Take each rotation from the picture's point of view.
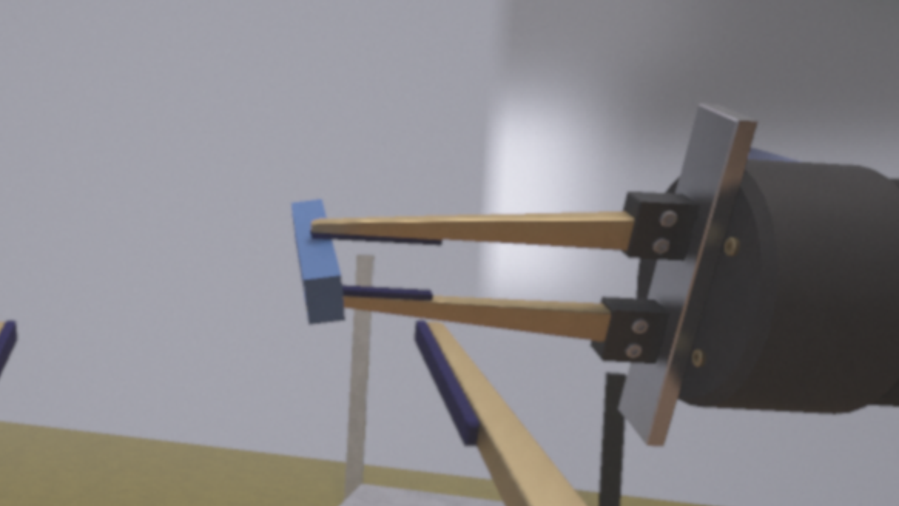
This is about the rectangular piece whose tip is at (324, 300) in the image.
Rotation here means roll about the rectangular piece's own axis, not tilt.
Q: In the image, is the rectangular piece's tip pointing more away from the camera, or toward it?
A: Toward
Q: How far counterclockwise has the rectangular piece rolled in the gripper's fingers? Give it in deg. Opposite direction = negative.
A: 11
